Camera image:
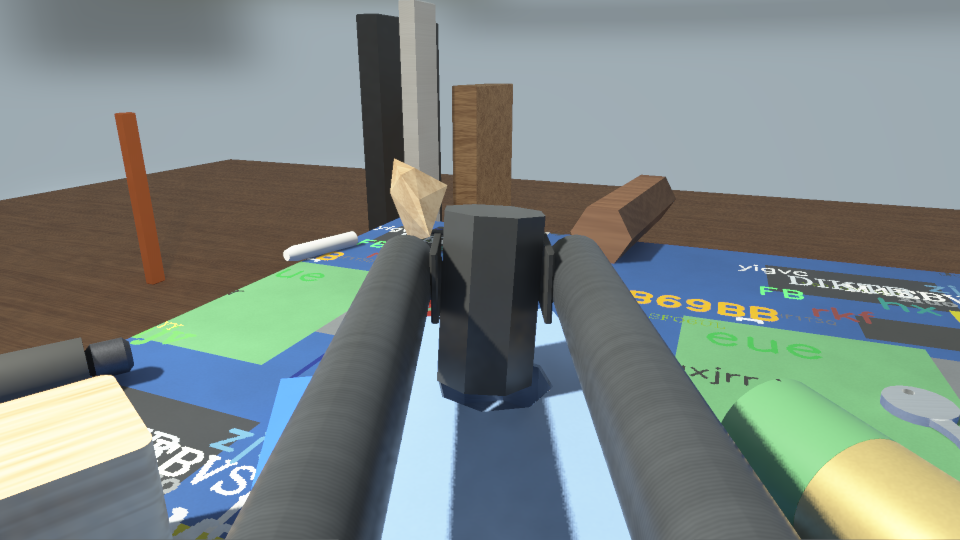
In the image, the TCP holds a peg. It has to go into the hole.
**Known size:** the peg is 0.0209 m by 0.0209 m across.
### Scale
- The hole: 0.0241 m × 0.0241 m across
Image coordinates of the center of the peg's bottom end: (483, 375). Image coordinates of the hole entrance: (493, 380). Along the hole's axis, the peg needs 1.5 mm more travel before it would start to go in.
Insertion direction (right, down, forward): [0.00, 0.95, 0.32]
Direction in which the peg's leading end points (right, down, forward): [-0.06, 0.97, 0.22]
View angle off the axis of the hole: 61°
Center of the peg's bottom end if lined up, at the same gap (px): (493, 374)
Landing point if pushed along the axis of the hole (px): (483, 381)
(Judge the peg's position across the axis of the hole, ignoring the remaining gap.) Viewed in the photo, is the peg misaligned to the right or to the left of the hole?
Left
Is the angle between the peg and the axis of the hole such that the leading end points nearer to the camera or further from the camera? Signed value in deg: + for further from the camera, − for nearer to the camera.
-6
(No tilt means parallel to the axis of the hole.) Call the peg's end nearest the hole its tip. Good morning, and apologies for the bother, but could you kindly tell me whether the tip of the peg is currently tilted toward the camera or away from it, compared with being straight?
Toward
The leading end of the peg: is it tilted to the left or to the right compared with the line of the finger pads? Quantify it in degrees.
3° left
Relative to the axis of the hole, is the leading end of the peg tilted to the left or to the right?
Left
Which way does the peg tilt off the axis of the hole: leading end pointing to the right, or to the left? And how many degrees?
3° left
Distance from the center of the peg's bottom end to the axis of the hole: 2 mm
